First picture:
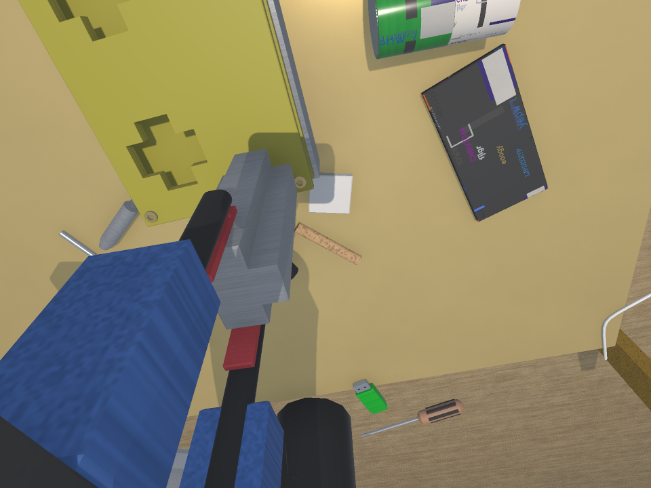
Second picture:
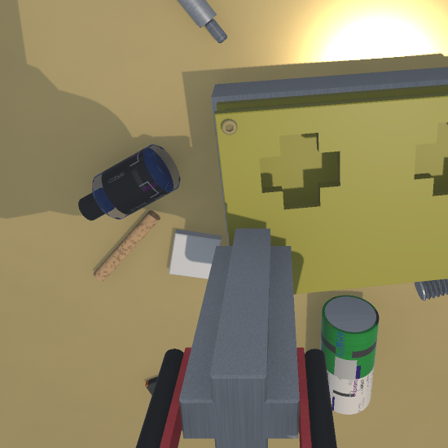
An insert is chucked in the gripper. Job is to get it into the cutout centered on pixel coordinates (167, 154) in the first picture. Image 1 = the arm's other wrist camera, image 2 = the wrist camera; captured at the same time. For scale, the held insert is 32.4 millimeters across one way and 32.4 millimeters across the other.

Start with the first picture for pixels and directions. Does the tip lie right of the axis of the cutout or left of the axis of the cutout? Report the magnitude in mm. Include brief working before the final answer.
Tip at [260, 183], cutout at [167, 154]
Gap along the axis ≈ 3.1 mm
Pushed straight in, it lands at [261, 180]
Its miss has a component of 89.9 px right
Scale that way ≈ 2.1 px/mm
Offset = 89.9 / 2.1 = 42.8 mm
Answer: Right, 42.8 mm

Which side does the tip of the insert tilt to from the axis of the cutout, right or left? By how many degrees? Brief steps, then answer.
Tip at [260, 183]
50 mm back along its center line: [244, 243]
If it were straight, that would be at [240, 234]
The difference has a component of 2.9 px right
At about 2.77 px/mm, that's 2.9 / 2.77 = 1.0 mm
Its back end leans asin(1.0 / 50) = 1° that way, so its tip points left
Answer: Left, 1 degree

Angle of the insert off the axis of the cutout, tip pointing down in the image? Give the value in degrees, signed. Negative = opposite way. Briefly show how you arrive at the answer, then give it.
Tip at [260, 183]
50 mm back along its center line: [244, 243]
If it were straight, that would be at [240, 234]
The difference has a component of 9.1 px down in the image
At about 2.41 px/mm, that's 9.1 / 2.41 = 3.8 mm
Its back end leans asin(3.8 / 50) = 4° that way, so its tip points up in the image
Answer: -4

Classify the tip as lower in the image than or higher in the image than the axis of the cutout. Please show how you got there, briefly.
Tip at [260, 183], cutout at [167, 154]
Gap along the axis ≈ 3.1 mm
Pushed straight in, it lands at [261, 180]
Its miss has a component of 26.9 px down in the image
Scale that way ≈ 2.06 px/mm
Offset = 26.9 / 2.06 = 13.1 mm
Answer: Lower

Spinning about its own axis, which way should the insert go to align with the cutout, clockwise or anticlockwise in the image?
It should go anticlockwise.
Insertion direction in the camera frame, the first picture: [-0.01, -0.52, 0.86]
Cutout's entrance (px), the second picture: [300, 172]
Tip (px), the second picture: [253, 259]
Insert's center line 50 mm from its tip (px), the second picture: [246, 348]
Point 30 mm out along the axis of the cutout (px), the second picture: [311, 204]
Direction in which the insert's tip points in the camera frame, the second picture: [0.00, -0.35, 0.94]
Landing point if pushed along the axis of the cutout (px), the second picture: [253, 255]
